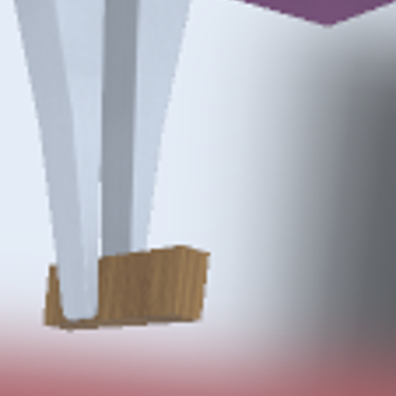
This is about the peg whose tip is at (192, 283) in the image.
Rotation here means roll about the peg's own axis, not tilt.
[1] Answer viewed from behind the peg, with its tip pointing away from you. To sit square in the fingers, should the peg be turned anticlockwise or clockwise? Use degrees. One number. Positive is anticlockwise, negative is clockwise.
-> -7
